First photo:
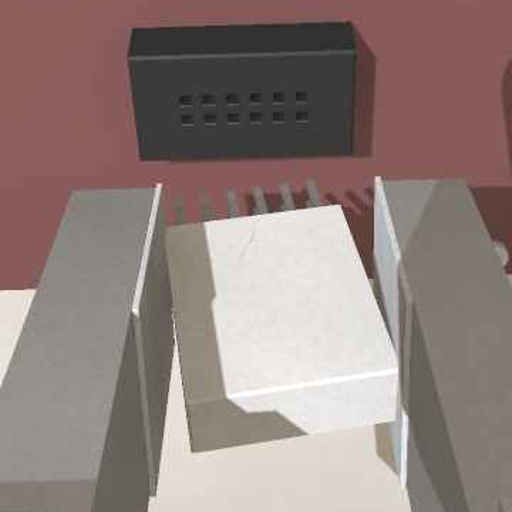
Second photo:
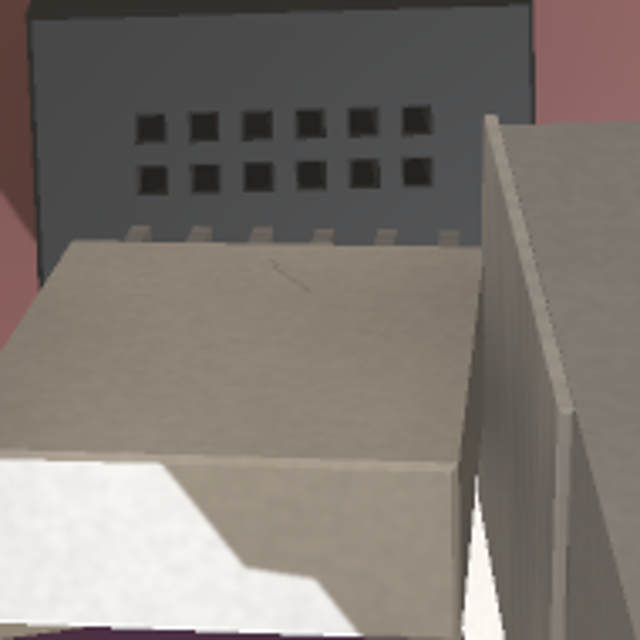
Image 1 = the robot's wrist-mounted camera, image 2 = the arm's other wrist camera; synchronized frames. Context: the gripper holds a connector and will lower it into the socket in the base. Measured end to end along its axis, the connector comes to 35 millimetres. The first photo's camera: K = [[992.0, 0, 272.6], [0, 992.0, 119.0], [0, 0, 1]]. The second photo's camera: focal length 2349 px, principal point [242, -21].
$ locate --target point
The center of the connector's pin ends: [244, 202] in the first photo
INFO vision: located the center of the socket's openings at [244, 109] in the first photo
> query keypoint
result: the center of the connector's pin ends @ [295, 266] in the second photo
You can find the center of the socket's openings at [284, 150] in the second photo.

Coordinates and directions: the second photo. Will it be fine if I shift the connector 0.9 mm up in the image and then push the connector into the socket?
No. Tilt the connector's back end 9° right and 2° up in the image, pivoting on its tip. Then make that move, and push it straight in.
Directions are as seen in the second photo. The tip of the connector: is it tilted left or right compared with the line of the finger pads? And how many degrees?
right, 9°
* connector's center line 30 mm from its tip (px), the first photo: [286, 374]
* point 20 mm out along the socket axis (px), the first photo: [244, 194]
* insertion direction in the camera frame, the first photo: [-0.02, -0.58, 0.81]
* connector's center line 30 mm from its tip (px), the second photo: [215, 493]
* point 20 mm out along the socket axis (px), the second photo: [294, 237]
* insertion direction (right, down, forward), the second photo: [-0.01, -0.18, 0.98]
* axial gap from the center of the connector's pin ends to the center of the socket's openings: 22.6 mm
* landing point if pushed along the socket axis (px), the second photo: [283, 163]
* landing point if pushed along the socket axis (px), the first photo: [244, 104]
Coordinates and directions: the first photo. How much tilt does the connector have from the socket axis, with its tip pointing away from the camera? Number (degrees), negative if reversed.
+2
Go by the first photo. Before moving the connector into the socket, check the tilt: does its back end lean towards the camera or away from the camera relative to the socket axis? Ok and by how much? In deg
towards, 2°
